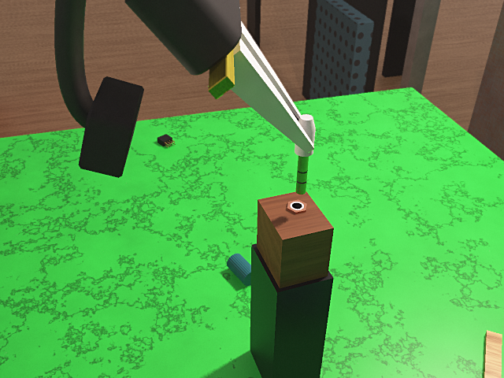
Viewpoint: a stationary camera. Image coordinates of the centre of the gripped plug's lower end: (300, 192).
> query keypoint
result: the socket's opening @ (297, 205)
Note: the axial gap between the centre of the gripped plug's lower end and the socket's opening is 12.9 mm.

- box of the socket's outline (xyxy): [291, 202, 302, 209]
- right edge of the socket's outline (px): (302, 206)
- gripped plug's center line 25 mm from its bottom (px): (303, 158)
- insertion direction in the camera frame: [-0.01, 0.81, 0.58]
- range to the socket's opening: 34.9 cm
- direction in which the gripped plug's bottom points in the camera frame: [-0.01, 0.81, 0.58]
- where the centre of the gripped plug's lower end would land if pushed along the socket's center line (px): (299, 209)

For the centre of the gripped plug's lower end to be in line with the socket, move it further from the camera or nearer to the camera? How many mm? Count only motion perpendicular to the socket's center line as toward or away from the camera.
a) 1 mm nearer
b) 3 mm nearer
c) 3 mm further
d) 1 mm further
c

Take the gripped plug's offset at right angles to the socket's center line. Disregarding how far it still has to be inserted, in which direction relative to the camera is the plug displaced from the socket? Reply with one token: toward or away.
toward
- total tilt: 0°
